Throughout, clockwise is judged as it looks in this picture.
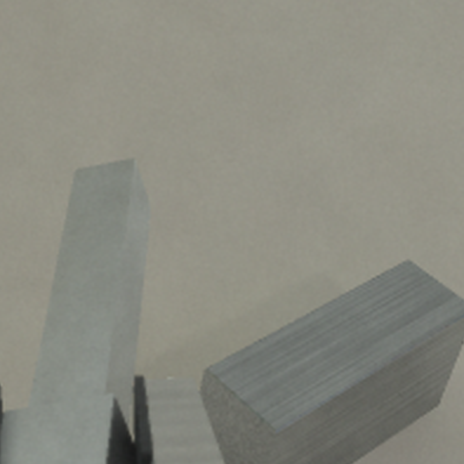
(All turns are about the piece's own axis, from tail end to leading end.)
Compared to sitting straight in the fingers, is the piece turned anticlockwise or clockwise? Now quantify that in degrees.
16° anticlockwise
